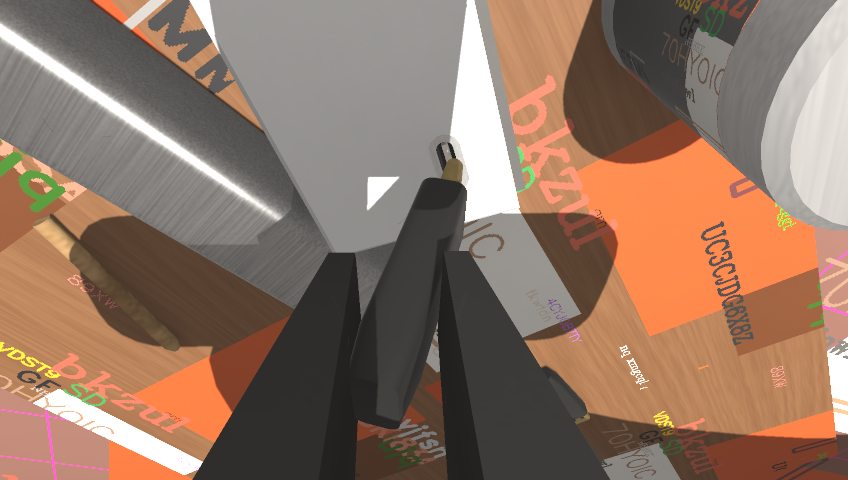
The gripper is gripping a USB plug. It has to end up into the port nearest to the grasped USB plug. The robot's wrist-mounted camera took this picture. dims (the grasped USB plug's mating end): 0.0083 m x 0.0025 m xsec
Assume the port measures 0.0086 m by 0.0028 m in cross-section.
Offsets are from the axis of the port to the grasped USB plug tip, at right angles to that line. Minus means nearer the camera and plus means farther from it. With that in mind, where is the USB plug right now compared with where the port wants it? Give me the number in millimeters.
-1.2 mm

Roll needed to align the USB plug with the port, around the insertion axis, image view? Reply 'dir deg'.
ccw 19

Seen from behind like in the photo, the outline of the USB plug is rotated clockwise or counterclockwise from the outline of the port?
clockwise

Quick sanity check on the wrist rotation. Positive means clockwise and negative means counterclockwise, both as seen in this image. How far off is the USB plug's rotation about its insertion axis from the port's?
19°

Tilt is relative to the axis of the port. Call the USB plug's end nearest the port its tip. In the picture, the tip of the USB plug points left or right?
right

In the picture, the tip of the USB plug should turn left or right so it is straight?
left

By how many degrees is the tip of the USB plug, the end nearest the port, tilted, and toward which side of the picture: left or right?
18° to the right

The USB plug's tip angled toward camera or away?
toward

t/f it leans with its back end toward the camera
false

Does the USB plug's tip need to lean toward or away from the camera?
It needs to lean away from the camera.
